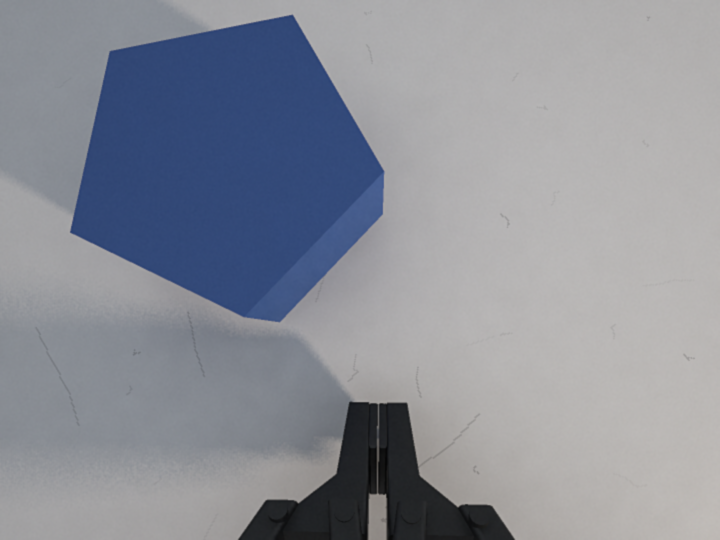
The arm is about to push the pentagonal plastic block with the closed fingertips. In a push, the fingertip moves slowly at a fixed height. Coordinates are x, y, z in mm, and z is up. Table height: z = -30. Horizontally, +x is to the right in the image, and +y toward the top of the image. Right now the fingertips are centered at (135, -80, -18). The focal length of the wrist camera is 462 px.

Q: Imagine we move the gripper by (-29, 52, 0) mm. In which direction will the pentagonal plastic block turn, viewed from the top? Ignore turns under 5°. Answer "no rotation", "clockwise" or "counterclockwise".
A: no rotation

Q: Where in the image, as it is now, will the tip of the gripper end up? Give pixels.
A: (285, 255)

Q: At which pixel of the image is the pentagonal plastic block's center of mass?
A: (242, 180)
